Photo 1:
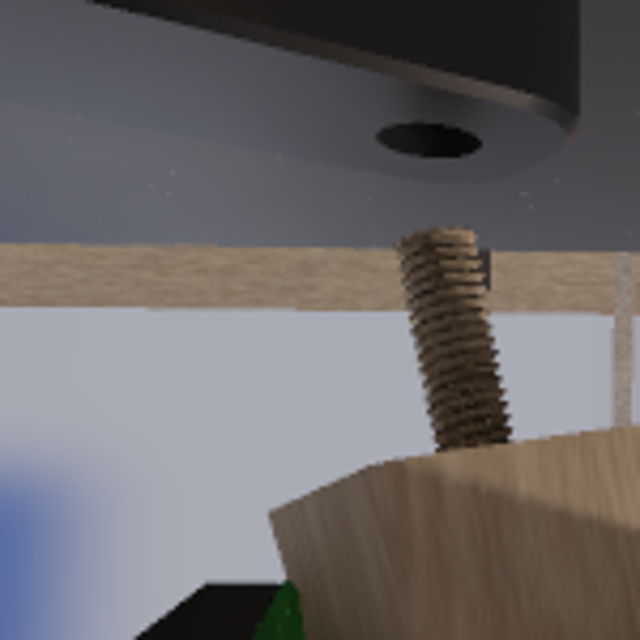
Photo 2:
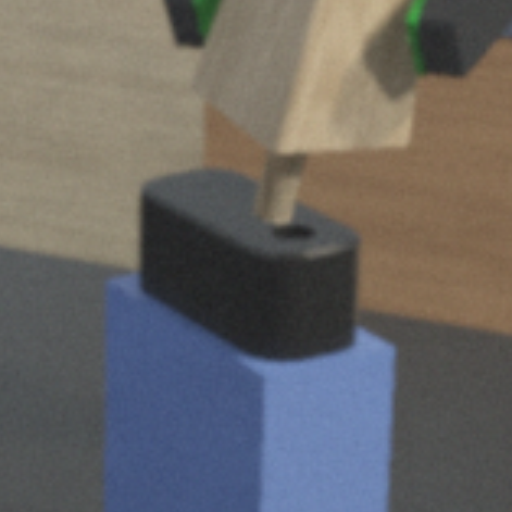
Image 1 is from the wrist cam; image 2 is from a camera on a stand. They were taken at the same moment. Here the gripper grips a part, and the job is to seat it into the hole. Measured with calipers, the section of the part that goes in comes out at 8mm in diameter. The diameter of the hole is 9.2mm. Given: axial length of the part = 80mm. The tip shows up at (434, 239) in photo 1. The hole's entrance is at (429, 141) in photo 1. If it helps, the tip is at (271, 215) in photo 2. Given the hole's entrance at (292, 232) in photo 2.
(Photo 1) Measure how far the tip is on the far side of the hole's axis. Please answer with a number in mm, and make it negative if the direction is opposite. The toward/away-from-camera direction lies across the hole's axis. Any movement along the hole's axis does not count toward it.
+9.2

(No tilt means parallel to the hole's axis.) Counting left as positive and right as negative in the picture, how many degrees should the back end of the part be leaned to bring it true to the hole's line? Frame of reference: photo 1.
12°

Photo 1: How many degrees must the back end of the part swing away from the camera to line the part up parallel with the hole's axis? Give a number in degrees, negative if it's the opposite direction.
+3

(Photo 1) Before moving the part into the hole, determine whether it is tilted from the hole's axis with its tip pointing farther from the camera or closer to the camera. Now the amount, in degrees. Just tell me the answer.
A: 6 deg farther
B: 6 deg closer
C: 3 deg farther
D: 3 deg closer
C

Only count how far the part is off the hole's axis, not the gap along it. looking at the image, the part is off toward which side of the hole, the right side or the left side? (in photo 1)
the right side

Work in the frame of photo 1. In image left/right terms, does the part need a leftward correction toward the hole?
Yes
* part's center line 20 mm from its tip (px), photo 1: (474, 441)
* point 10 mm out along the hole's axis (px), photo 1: (426, 252)
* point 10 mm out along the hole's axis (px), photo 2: (294, 186)
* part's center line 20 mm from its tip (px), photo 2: (294, 125)
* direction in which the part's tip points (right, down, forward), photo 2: [-0.12, 0.87, 0.48]
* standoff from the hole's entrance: 6.5 mm
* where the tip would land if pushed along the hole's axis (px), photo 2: (270, 245)
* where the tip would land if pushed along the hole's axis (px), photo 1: (436, 173)

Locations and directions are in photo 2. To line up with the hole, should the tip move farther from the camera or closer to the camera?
farther
